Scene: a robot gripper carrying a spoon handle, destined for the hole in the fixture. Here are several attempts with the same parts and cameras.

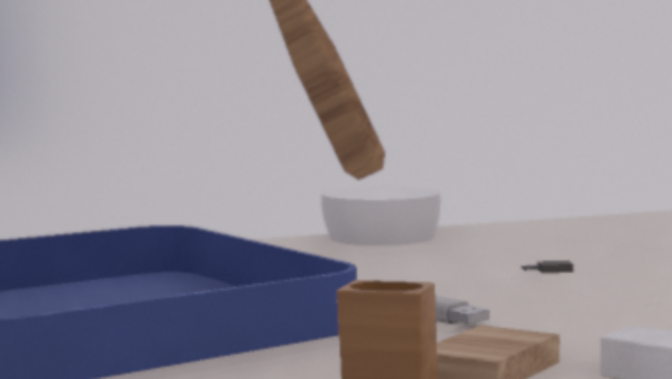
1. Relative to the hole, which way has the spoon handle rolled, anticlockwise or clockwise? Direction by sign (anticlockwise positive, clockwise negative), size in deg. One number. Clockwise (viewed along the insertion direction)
-17

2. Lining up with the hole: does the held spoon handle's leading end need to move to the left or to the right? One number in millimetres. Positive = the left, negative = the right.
-3

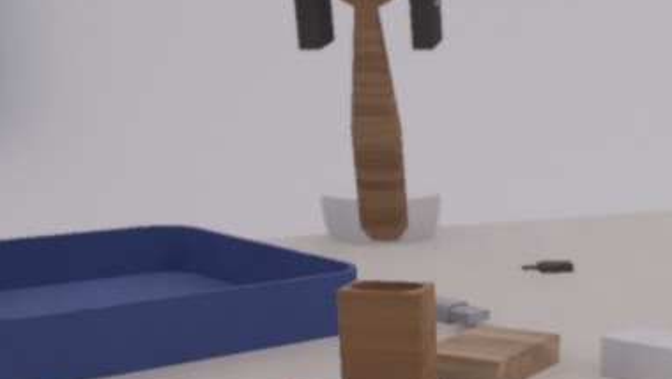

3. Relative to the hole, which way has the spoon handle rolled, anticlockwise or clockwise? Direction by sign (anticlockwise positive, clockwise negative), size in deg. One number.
11

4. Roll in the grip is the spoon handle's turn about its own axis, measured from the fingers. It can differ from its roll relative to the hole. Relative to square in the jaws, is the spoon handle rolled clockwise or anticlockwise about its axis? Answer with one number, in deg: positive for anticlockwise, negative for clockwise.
3

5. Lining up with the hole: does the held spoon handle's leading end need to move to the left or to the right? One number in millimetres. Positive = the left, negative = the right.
0

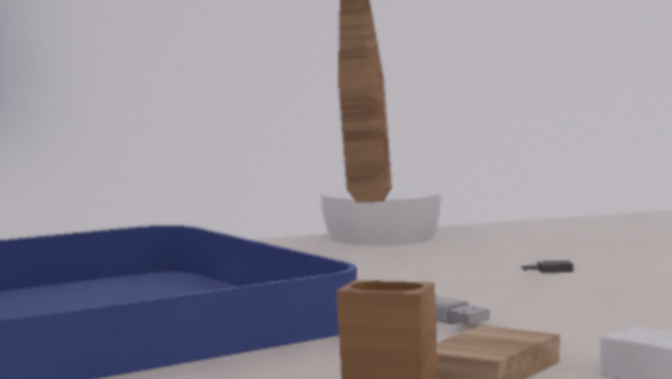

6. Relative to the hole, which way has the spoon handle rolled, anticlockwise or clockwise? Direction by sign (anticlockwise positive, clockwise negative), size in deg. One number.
-14

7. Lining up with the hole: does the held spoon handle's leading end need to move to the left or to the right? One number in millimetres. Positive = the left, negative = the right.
-4

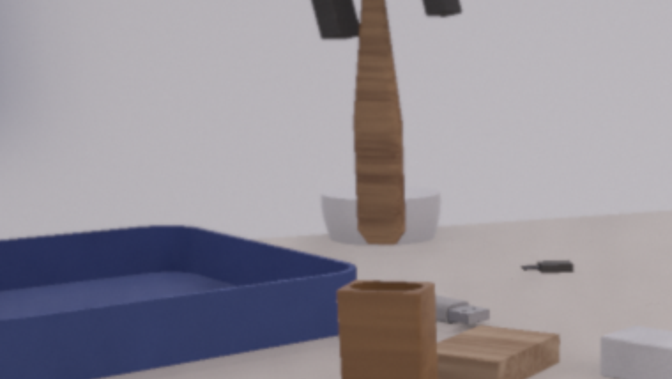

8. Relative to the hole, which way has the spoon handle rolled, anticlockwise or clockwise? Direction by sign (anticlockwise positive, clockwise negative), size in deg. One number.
0

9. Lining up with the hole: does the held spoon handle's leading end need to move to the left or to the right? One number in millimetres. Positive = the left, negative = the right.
-1

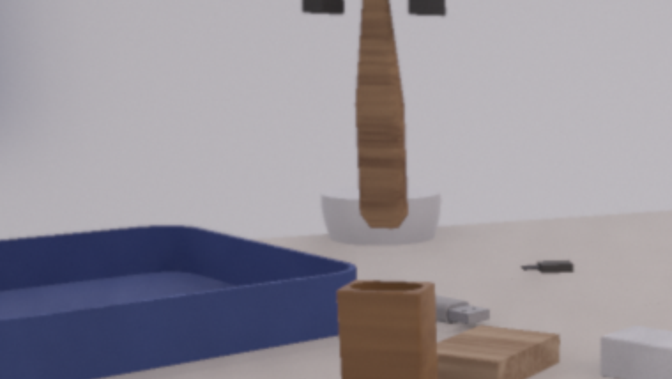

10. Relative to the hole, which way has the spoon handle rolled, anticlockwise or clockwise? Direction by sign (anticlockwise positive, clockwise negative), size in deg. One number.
0

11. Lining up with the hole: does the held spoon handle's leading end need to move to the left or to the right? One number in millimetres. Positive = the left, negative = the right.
0
